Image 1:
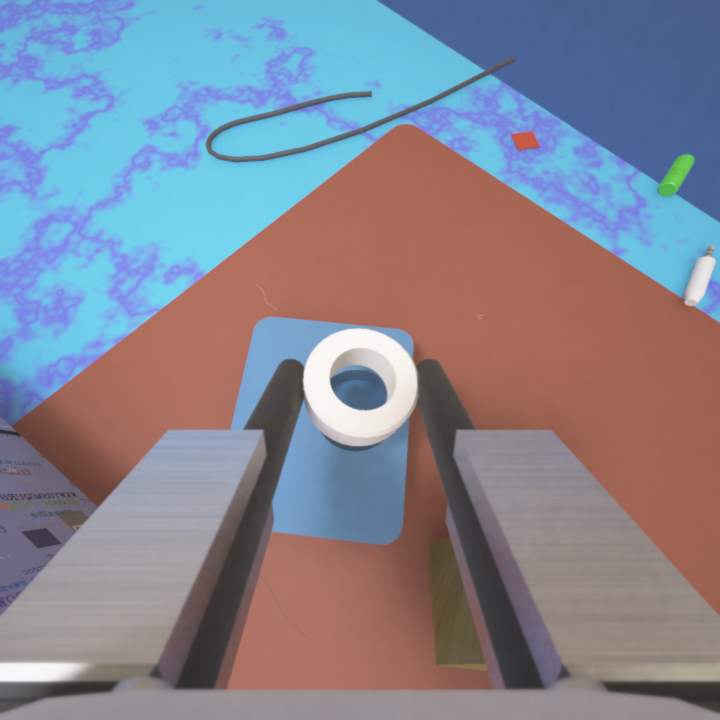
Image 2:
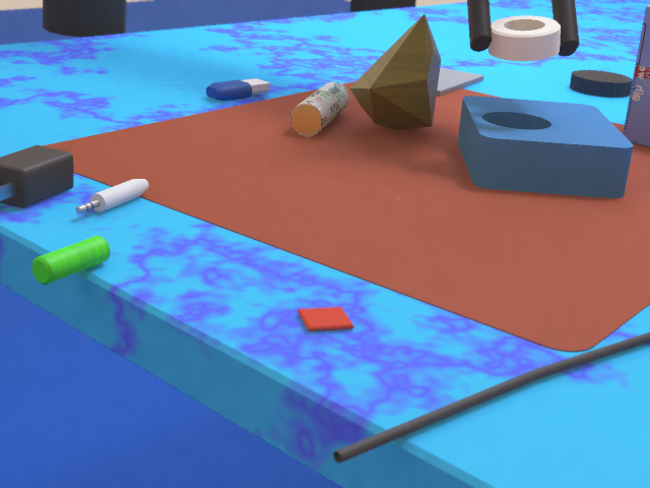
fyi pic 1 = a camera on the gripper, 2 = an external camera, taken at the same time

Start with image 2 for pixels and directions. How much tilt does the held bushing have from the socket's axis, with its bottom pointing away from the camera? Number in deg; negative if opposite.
8
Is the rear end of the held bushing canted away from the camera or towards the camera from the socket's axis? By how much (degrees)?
towards, 8 deg
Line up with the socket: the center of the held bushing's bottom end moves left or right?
right
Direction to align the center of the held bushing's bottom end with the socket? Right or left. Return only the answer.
right
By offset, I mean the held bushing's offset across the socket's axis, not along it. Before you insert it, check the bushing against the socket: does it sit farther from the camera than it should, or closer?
Farther
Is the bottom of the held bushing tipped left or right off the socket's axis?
right
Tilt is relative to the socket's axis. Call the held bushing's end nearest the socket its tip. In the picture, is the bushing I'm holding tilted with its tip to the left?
No
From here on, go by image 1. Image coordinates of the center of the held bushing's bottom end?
(357, 392)
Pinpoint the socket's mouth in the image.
(355, 408)
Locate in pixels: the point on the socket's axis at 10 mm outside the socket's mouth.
(355, 404)
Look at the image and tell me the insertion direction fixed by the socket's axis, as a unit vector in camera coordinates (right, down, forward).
[0.00, 0.34, 0.94]
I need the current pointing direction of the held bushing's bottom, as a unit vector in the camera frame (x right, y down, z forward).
[-0.14, 0.43, 0.89]
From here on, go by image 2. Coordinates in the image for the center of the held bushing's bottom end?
(523, 50)
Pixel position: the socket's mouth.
(516, 120)
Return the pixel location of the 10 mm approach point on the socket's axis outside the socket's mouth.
(518, 103)
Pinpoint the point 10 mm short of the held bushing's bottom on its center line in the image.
(524, 33)
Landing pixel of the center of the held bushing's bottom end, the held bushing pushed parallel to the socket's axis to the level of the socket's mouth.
(513, 119)
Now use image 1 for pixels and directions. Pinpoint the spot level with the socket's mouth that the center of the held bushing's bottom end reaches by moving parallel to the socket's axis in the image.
(357, 413)
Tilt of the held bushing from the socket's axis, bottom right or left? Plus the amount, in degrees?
left, 8 deg
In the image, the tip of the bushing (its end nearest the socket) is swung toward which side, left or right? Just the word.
left
